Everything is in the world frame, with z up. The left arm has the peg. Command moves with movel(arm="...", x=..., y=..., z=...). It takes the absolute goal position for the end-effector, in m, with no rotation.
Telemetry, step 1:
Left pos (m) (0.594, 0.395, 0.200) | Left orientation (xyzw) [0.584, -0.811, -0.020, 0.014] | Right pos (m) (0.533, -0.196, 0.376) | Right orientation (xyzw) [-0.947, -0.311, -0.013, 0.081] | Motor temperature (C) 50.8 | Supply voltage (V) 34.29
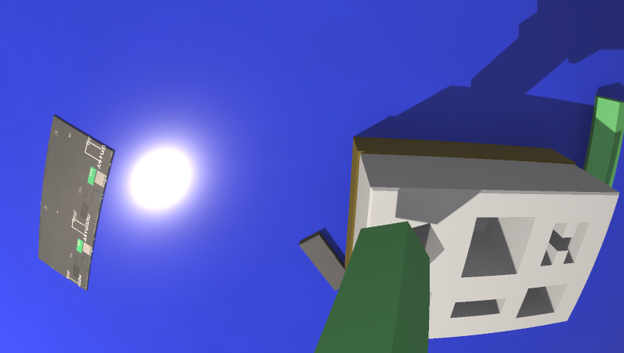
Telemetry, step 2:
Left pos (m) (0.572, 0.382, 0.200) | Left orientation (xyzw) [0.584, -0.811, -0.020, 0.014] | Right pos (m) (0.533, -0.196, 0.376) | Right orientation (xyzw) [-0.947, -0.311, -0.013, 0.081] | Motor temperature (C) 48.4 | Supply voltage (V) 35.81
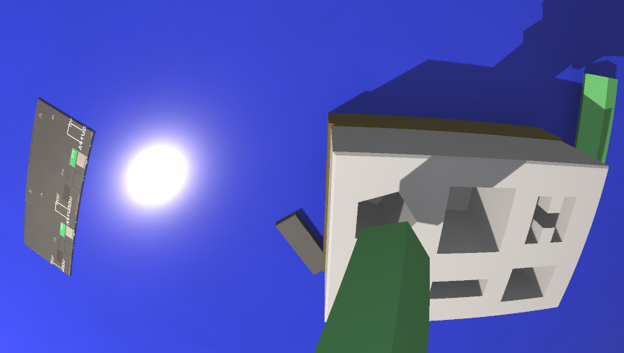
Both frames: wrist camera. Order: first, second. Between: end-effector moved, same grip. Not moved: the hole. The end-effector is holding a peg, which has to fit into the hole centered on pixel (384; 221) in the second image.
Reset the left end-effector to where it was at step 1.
movel(arm="left", x=0.594, y=0.395, z=0.200)

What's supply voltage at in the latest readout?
35.81 V

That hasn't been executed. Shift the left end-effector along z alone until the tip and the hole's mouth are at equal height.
movel(arm="left", x=0.572, y=0.382, z=0.171)
